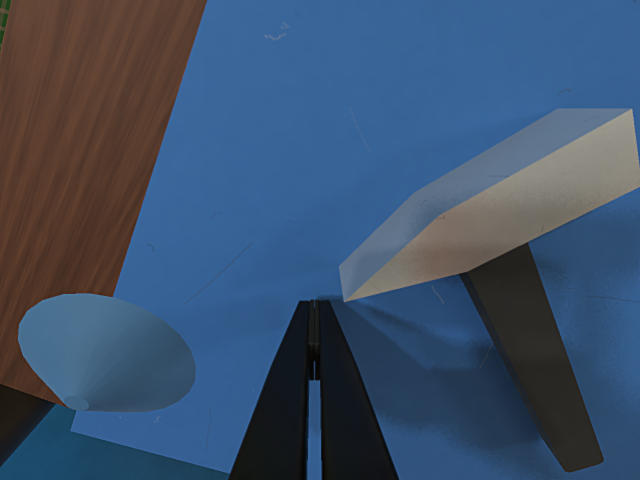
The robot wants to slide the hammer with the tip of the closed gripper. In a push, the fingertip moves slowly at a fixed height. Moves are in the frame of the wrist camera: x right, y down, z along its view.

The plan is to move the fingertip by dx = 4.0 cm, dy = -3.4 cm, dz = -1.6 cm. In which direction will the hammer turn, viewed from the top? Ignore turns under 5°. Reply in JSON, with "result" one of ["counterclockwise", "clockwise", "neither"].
{"result": "clockwise"}
